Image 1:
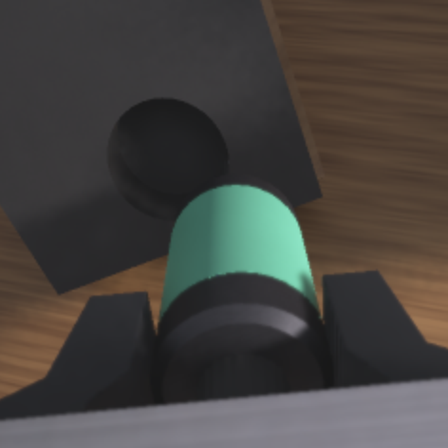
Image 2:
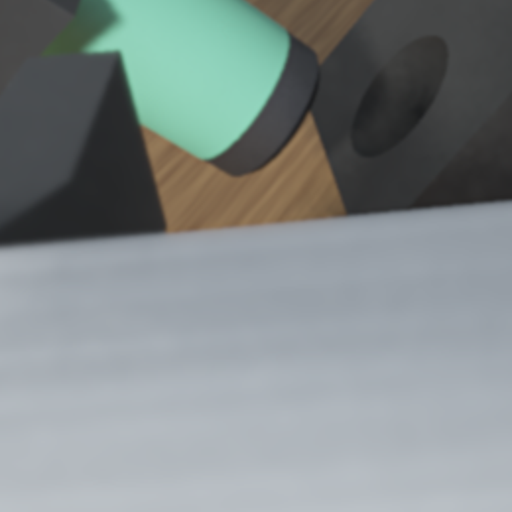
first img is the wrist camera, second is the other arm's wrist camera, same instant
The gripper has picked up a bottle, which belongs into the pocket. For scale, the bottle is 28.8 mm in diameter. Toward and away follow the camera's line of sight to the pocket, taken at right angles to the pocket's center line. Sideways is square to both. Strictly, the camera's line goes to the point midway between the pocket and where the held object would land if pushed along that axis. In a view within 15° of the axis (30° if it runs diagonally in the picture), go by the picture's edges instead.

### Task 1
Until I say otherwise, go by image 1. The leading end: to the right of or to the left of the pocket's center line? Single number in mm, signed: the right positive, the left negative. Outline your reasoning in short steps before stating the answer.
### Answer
Leading end at (236, 234), pocket at (168, 162)
Gap along the axis ≈ 22.1 mm
Pushed straight in, it lands at (234, 199)
Its miss has a component of 68.5 px to the right
Scale that way ≈ 4.0 px/mm
Offset = 68.5 / 4.0 = 17.1 mm
=> 17.1

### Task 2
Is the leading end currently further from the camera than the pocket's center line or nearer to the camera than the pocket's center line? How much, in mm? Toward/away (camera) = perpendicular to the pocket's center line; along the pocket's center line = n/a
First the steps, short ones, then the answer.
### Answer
Image 1: leading end at (236, 234), pocket at (168, 162)
Image 2: leading end at (278, 116), pocket at (398, 95)
Let g be the gap along the axis, d the offset away from image 1's camera, and s the offset to the right in image 1
s ≈ 17.1 mm
In image 1 it looks 10.9 mm out along the axis: 0.31 g + 0.94 d - 0.16 s = 10.9
In image 2 it looks 16.2 mm out along the axis: 0.9 g + 0.28 d - 0.33 s = 16.2
Solving: g = 22.0 mm, d = 7.2 mm
=> Further, 7.2 mm

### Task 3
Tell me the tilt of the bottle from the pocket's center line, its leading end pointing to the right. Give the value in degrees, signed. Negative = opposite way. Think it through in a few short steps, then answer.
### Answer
Leading end at (236, 234)
50 mm back along its center line: (242, 355)
If it were straight, that would be at (242, 355)
The difference has a component of 0.0 px to the left
At about 5.98 px/mm, that's 0.0 / 5.98 = 0.0 mm
Its tail end leans asin(0.0 / 50) = 0° that way
=> 0
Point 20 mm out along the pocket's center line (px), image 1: (162, 191)
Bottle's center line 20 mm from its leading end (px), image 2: (190, 59)
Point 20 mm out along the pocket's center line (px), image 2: (323, 42)
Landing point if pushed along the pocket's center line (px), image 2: (365, 173)
